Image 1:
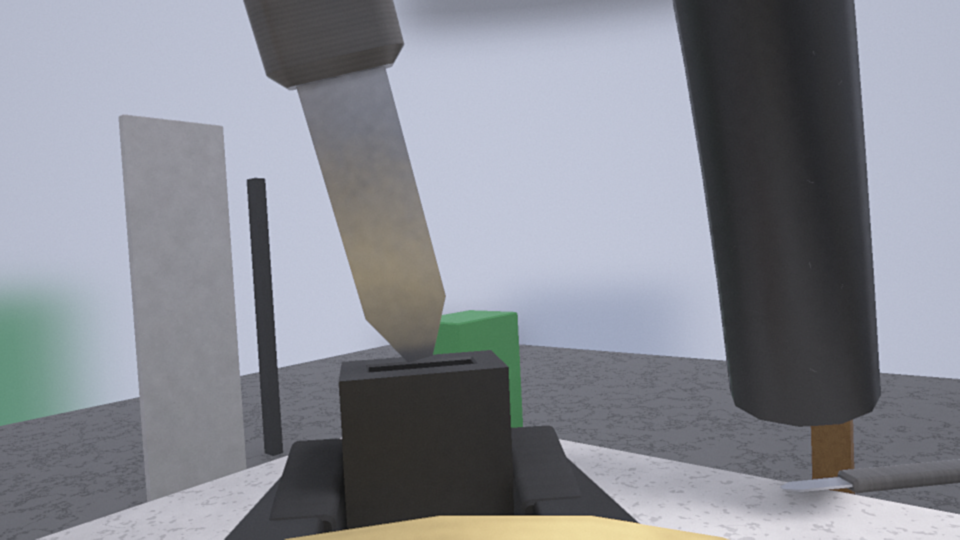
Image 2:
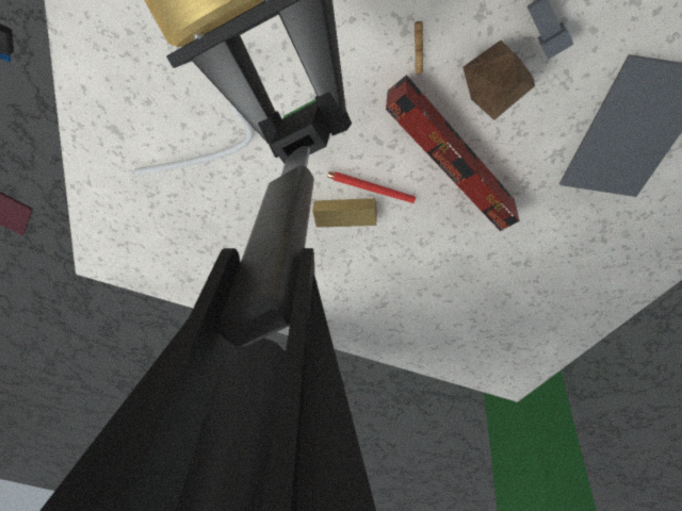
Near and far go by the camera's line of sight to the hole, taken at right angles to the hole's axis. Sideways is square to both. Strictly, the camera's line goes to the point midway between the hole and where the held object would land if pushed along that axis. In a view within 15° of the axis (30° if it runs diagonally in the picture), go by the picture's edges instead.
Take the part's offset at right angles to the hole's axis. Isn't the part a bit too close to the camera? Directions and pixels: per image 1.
No
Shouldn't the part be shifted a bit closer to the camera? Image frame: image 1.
Yes
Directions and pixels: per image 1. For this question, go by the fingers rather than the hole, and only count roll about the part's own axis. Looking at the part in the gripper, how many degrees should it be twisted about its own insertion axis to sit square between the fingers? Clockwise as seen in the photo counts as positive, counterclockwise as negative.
30°
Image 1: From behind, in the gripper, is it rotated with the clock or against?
against
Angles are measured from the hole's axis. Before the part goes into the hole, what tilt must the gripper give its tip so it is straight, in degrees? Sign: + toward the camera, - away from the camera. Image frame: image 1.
+8°
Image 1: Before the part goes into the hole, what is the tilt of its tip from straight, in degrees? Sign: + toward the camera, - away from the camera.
-8°
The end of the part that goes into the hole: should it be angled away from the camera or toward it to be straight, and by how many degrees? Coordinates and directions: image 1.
Toward the camera, 8°
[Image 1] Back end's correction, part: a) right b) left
a
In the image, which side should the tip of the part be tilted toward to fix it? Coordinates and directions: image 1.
Left
